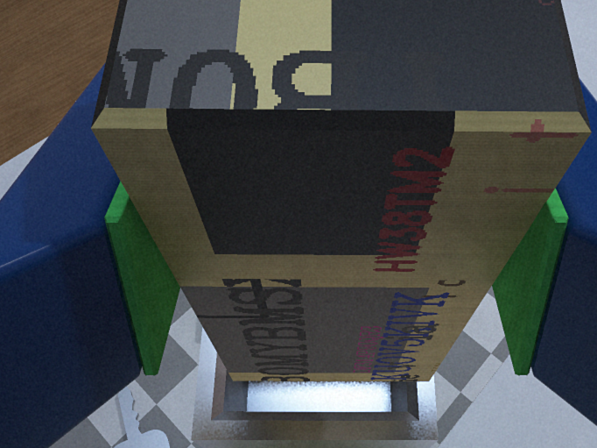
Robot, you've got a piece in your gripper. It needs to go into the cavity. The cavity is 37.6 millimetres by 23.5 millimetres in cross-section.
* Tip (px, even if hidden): (331, 326)
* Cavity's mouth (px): (316, 350)
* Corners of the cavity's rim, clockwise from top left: (231, 295), (402, 295), (408, 410), (221, 409)
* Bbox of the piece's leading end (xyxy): [239, 279, 422, 376]
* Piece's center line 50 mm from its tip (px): (335, 204)
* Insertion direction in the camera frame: [-0.01, 0.51, 0.86]
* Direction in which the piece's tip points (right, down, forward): [-0.02, 0.52, 0.86]
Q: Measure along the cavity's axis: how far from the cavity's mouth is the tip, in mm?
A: Hard to tell when looking along the axis: roughly 22 to 37 mm. A look from the side would help.
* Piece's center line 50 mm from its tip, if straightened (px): (331, 209)
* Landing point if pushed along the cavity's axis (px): (331, 356)
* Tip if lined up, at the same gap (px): (313, 318)
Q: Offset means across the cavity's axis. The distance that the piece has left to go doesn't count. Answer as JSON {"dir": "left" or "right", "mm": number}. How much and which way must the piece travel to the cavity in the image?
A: {"dir": "left", "mm": 3.2}
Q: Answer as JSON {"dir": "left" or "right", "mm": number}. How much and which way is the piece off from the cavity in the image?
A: {"dir": "right", "mm": 3.2}
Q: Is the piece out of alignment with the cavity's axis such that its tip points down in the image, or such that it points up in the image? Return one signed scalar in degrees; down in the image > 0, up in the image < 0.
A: 0.7
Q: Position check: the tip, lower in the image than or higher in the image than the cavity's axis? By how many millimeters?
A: Lower, 1.4 mm
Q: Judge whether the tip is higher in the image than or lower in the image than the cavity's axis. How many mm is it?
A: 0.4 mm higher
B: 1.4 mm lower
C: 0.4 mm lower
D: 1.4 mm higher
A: B
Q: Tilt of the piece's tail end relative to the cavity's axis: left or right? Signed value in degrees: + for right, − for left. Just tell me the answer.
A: 0.5
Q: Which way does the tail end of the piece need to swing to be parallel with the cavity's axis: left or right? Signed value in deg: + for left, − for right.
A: 0.5
